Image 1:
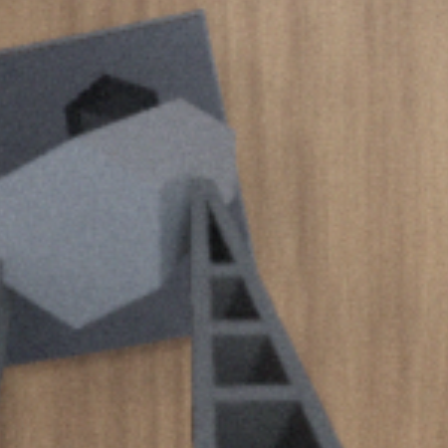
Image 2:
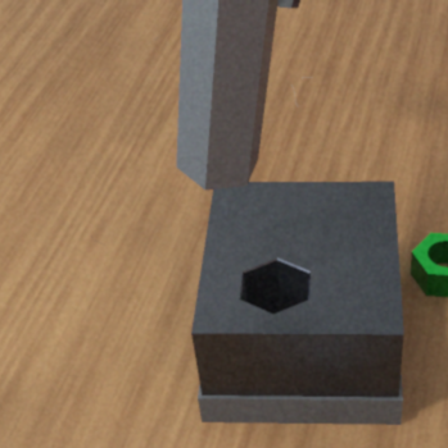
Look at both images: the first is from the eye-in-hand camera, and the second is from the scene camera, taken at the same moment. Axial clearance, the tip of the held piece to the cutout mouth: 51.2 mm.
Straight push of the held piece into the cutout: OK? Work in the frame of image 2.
Not yet. Tilt the held piece's tail end 9 degrees to the left and 4 degrees away from the viewer, pivoting on its leading end. Twist it 12 degrees anticlockwise, as seen from its tail end. Move the held piece 16 mm to the right and 7 mm toward the viewer. Then slide it straight in.
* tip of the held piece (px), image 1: (179, 161)
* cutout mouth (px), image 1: (114, 126)
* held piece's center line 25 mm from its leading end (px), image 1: (156, 178)
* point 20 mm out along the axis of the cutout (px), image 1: (108, 136)
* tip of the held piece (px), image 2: (217, 163)
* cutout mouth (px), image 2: (275, 285)
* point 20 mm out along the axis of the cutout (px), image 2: (272, 244)
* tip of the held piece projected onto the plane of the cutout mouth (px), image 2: (230, 275)
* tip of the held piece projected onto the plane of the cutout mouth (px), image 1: (180, 132)
